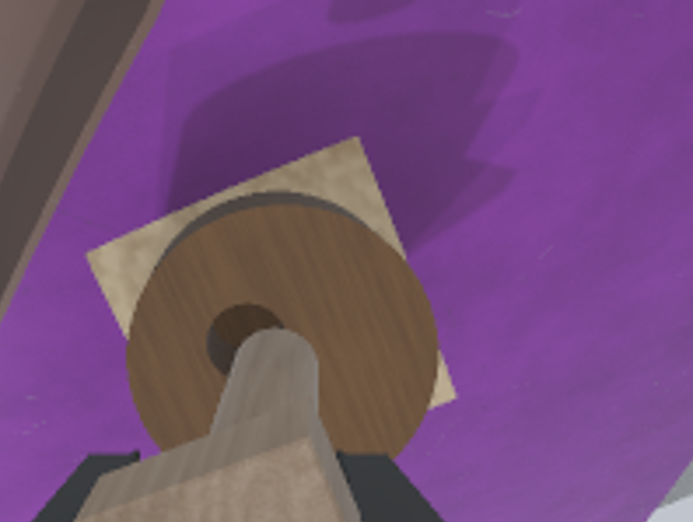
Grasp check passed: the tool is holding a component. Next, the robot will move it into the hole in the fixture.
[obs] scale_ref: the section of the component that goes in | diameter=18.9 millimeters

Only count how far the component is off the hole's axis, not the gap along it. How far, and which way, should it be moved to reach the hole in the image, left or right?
6.2 mm left
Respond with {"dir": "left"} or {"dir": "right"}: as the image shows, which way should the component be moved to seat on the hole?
{"dir": "left"}
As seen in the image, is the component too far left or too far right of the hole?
Too far right
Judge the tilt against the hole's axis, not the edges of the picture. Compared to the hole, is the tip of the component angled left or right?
Right.
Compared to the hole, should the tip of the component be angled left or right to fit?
Left.
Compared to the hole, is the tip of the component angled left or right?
Right.
